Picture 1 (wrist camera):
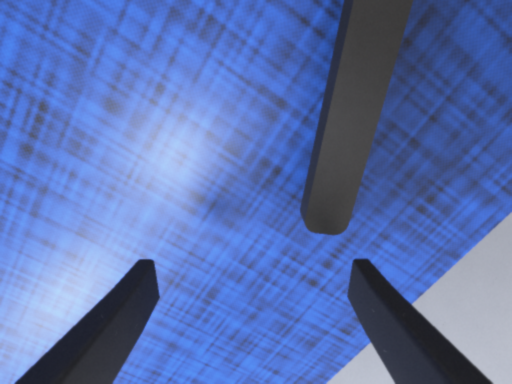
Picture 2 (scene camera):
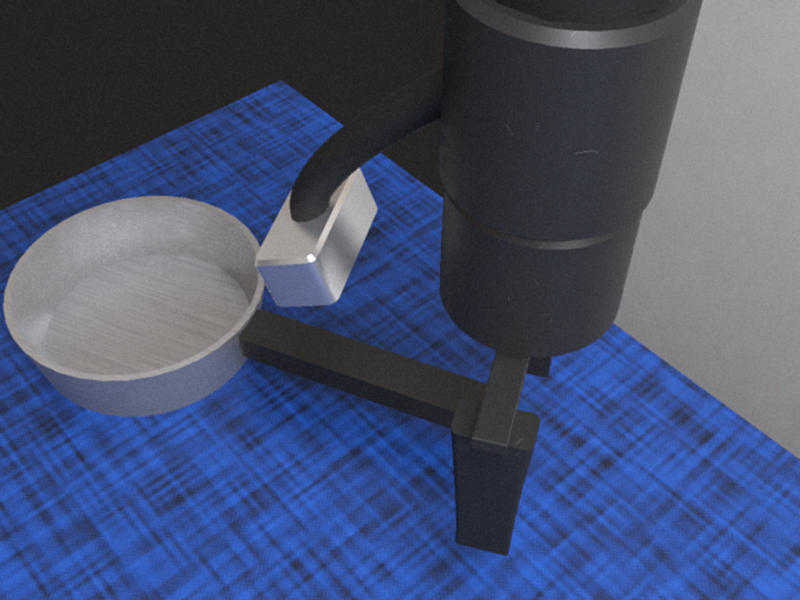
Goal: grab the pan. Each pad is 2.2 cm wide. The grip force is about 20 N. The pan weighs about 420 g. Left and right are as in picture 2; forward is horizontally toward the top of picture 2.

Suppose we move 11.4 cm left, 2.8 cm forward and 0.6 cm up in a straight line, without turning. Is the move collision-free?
Yes.
